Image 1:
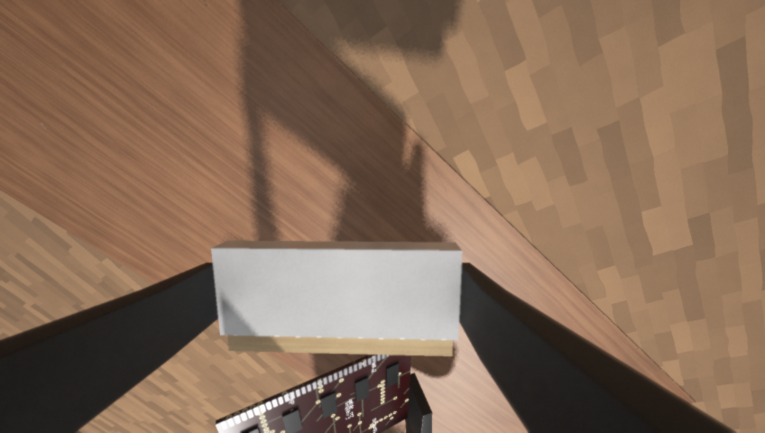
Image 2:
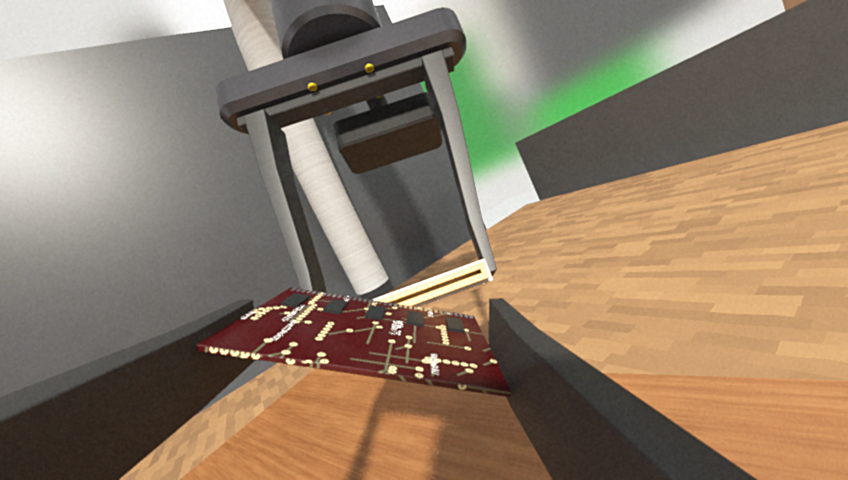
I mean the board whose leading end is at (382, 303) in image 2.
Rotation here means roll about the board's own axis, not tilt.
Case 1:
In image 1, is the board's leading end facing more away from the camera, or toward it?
Toward
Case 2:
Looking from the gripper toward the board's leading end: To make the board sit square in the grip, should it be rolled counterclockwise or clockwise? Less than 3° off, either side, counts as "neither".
Counterclockwise
